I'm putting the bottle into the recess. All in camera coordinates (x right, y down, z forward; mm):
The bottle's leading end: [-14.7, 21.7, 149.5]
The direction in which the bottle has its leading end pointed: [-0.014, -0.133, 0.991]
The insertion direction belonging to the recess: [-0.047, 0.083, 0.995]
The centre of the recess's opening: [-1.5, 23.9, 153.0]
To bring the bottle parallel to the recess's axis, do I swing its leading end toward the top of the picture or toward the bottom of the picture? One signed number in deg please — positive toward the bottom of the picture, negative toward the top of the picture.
+12.4

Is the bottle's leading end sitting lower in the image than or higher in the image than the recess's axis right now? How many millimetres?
Higher, 1.9 mm

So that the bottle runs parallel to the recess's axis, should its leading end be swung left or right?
Left

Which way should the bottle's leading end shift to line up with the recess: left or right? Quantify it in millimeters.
Right, 13.4 mm
